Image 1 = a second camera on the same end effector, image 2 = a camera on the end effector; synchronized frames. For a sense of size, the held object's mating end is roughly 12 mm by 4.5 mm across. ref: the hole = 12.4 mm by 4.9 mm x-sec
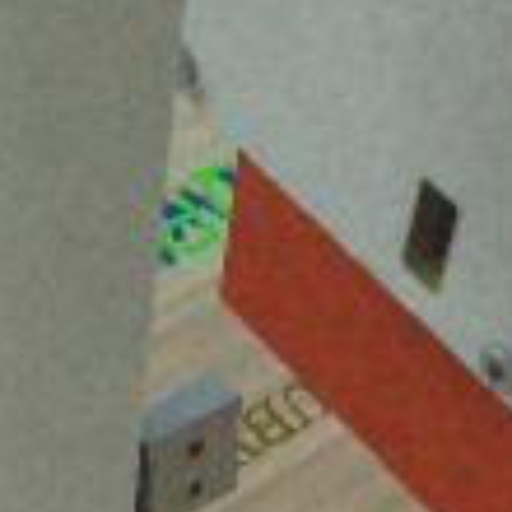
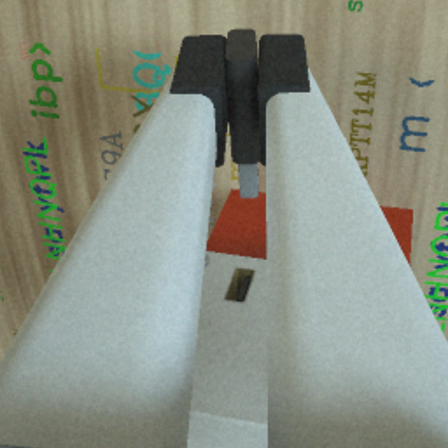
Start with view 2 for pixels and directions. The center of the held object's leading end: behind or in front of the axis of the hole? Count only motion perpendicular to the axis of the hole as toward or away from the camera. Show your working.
View 2: tip at x=249, y=182, hole at x=240, y=284
View 1: tip at x=225, y=431, hole at x=430, y=236
Let g be the gap along the axis, d the offset away from view 2's camera, and s the offset to the right in view 2
s ≈ 3.2 mm
In view 2 it looks 25.9 mm out along the axis: 0.73 g + 0.68 d - 0.01 s = 25.9
In view 1 it looks 6.2 mm across the axis (down is positive): 0.69 d - 0.73 s = 6.2
Solving: g = 24.0 mm, d = 12.4 mm
=> Behind

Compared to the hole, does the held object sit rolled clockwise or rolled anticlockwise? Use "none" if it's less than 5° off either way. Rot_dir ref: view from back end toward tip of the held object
Anticlockwise

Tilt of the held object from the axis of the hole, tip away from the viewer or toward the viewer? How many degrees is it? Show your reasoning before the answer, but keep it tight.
Tip at x=249, y=182
30 mm back along its center line: x=243, y=82
If it were straight, that would be at x=247, y=76
The difference has a component of 5.8 px toward the viewer
At about 1.87 px/mm, that's 5.8 / 1.87 = 3.1 mm
Its back end leans asin(3.1 / 30) = 6° that way, so its tip points away from the viewer
=> Away, 6°
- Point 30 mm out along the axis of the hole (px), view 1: x=183, y=380
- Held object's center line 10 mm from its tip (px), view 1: x=144, y=476
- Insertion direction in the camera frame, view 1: [0.76, -0.52, 0.39]
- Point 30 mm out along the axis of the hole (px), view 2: x=236, y=191
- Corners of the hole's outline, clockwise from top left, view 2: x=236, y=268, x=254, y=270, x=243, y=302, x=224, y=299
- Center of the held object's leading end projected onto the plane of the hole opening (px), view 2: x=251, y=253
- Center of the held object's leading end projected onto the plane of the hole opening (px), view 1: x=408, y=320

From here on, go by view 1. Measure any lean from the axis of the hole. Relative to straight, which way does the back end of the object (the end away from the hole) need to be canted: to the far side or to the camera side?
Far side

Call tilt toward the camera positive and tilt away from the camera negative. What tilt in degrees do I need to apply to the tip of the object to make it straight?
+6°
